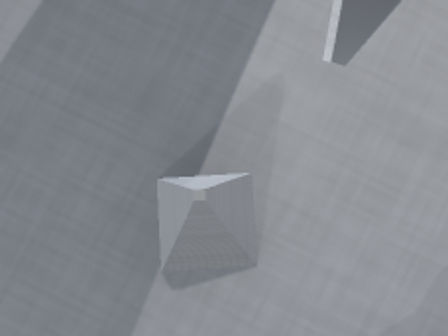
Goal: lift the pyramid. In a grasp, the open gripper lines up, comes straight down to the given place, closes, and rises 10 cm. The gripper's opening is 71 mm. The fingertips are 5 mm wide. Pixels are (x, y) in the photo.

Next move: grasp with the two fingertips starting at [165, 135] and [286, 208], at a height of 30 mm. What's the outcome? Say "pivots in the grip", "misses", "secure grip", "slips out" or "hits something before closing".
misses
